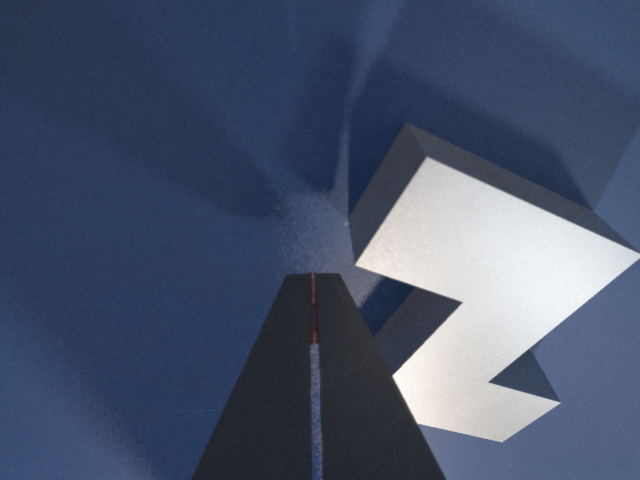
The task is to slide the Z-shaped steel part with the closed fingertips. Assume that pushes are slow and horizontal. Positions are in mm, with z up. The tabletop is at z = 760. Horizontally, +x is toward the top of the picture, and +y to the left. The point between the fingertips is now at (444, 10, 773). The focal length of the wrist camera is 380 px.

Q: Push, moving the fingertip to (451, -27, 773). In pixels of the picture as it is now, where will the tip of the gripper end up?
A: (468, 254)

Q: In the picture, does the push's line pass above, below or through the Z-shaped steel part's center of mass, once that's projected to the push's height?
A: Above it

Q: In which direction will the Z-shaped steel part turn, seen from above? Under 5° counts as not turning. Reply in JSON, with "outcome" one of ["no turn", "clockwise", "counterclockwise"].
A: {"outcome": "clockwise"}
